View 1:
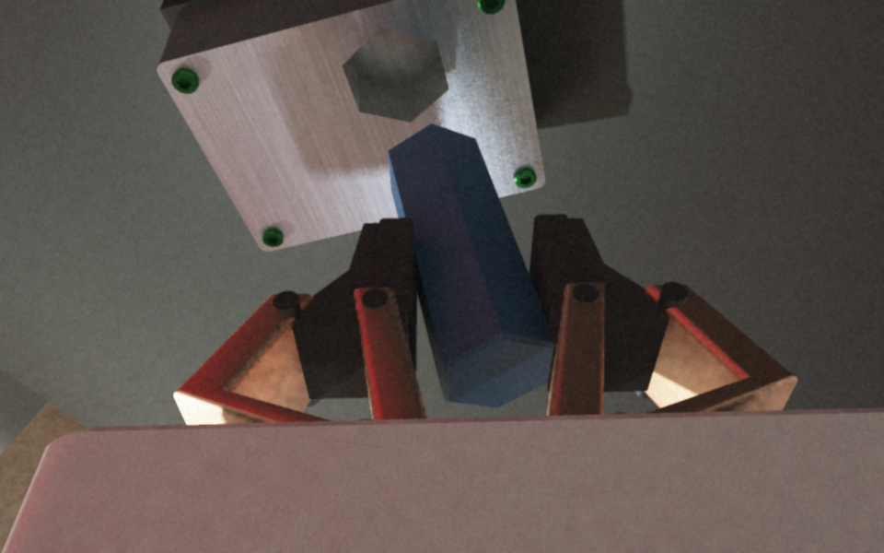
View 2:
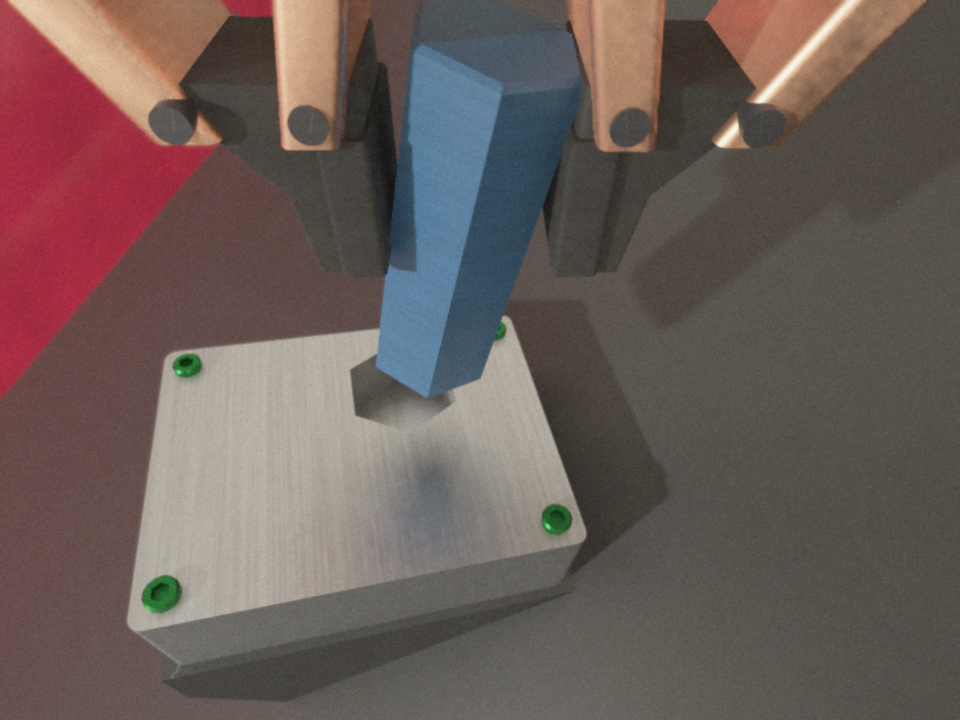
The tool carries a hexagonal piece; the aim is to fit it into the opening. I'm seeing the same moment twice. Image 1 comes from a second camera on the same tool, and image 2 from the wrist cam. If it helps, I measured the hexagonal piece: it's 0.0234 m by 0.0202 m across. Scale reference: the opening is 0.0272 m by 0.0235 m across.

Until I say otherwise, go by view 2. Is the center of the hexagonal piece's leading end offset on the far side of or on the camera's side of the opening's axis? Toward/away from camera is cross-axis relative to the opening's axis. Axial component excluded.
Camera's side

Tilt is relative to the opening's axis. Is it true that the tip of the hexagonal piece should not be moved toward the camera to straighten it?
No

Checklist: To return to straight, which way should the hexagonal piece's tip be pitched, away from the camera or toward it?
The tip should be pitched 3° toward the camera.

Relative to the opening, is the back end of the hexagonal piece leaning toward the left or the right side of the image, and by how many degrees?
Toward the right side, 7 degrees

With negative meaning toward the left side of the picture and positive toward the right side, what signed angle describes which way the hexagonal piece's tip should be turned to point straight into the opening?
+7°

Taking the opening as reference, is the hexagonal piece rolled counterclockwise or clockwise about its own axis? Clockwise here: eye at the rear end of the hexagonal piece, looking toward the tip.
Clockwise
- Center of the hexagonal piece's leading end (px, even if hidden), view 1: (431, 162)
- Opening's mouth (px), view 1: (396, 77)
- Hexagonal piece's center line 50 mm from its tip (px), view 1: (485, 329)
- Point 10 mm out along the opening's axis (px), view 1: (398, 99)
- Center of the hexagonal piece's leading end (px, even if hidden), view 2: (429, 351)
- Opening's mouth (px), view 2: (402, 385)
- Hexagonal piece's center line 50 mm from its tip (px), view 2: (481, 121)
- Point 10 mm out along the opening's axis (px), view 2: (401, 358)
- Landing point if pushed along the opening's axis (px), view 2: (428, 417)
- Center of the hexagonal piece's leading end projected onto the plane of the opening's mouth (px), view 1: (425, 106)

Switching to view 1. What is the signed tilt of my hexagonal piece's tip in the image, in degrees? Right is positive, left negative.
-7°

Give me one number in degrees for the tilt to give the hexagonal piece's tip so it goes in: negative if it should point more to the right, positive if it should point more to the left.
-7°
